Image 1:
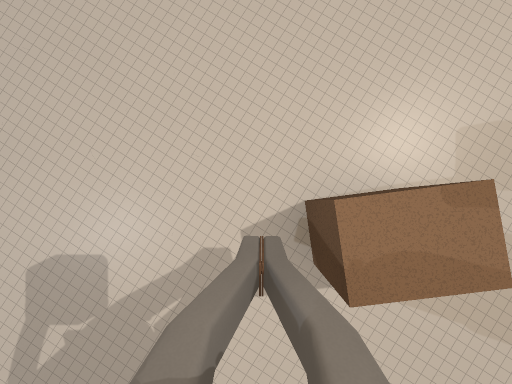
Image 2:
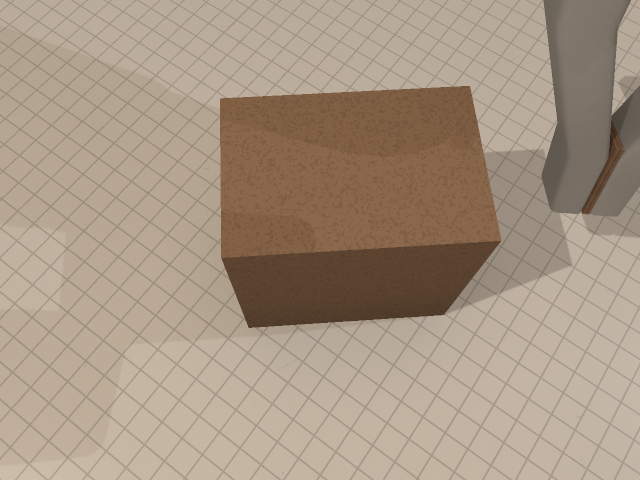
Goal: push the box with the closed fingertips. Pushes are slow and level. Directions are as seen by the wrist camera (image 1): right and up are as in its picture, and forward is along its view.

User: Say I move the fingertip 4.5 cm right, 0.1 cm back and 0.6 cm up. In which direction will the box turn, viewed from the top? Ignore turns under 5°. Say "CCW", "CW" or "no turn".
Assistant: no turn
